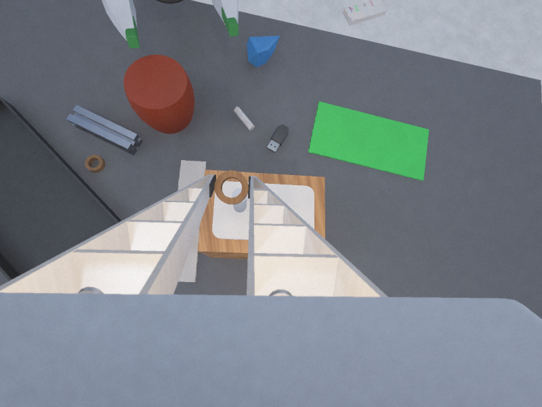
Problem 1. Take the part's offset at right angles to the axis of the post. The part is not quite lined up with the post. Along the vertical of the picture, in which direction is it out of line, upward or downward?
Downward
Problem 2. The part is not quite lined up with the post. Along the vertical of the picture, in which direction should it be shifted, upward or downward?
Upward
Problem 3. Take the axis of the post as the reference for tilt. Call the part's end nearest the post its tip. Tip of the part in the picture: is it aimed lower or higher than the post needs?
higher
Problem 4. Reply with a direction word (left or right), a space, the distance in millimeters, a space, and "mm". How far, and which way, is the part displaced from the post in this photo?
left 4.0 mm
